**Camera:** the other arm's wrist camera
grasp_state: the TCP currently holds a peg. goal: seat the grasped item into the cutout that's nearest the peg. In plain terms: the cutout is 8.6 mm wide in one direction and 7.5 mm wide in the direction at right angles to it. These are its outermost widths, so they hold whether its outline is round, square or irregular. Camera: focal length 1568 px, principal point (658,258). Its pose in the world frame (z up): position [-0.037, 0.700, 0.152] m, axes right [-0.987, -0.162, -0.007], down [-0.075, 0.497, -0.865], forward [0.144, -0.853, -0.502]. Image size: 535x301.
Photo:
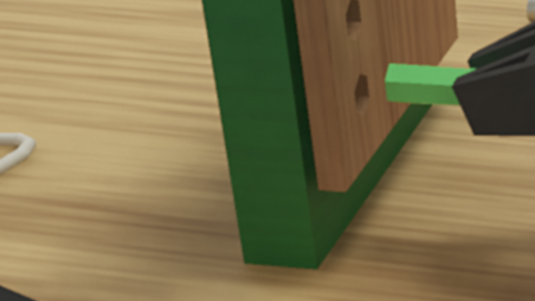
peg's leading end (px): (391,82)
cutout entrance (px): (362,94)
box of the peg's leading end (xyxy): [385, 64, 398, 101]
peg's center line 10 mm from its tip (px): (443,86)

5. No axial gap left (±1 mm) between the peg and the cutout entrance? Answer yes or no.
no
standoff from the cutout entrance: 6.0 mm
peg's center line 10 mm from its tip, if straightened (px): (443,86)
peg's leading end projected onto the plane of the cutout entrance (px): (360,81)

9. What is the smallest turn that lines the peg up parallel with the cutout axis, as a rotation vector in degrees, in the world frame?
[0, 0, 0]

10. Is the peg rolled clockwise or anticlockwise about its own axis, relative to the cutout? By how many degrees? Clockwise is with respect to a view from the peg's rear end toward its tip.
anticlockwise, 2°

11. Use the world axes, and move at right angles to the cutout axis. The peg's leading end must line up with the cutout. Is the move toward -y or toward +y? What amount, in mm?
+y, 0.2 mm

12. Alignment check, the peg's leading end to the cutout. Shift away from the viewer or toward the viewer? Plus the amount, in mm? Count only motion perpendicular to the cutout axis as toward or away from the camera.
away, 0.9 mm
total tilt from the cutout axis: 0°
